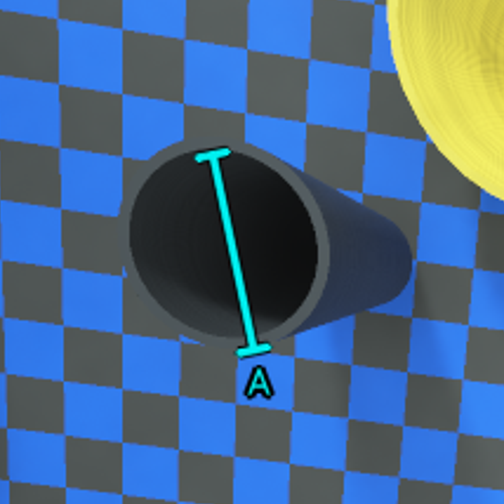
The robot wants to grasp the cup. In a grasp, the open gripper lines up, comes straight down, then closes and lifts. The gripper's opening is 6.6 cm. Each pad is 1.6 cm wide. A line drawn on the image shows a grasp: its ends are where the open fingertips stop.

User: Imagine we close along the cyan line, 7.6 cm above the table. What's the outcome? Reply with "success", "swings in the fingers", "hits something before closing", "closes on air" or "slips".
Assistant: success
